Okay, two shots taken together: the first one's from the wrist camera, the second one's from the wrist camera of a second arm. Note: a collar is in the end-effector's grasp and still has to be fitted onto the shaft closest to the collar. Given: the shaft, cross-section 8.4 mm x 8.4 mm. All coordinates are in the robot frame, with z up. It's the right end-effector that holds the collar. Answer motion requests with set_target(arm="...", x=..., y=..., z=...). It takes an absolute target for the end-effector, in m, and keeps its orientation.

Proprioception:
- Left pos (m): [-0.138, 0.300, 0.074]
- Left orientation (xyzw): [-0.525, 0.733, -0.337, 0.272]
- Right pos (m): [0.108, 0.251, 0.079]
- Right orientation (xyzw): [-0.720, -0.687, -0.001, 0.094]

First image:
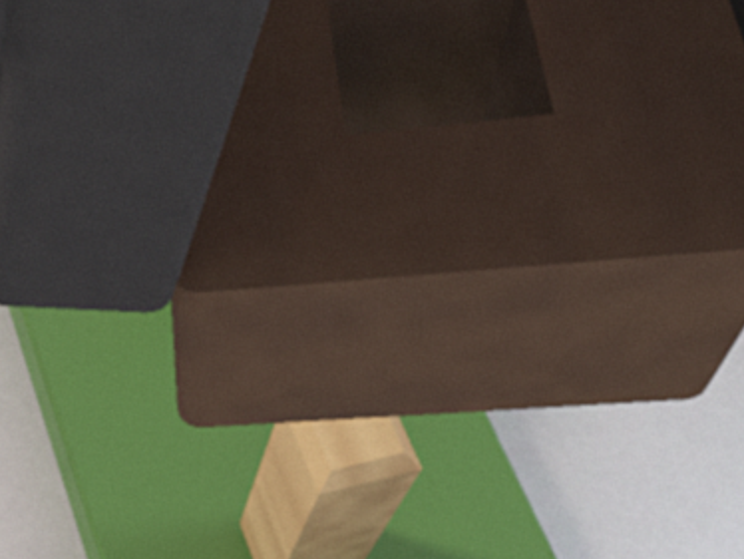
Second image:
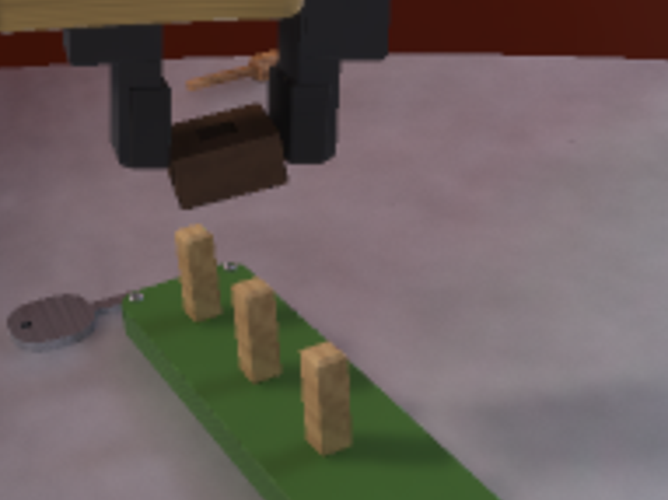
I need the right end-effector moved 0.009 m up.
set_target(arm="right", x=0.108, y=0.251, z=0.088)
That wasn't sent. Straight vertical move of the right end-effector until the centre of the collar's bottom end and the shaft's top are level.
set_target(arm="right", x=0.108, y=0.251, z=0.047)
